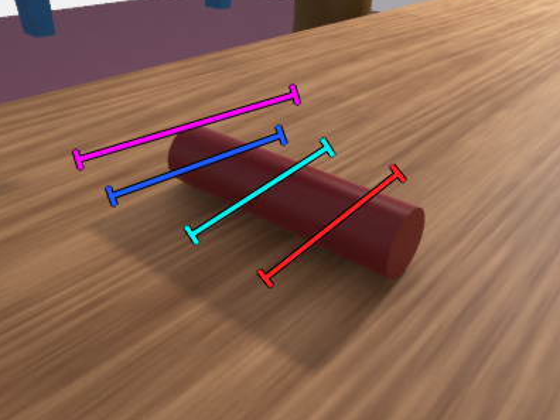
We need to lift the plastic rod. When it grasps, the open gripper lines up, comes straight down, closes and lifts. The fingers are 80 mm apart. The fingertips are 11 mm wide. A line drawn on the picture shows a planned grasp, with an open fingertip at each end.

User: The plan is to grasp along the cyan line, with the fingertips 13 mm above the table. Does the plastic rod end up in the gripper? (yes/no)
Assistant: yes
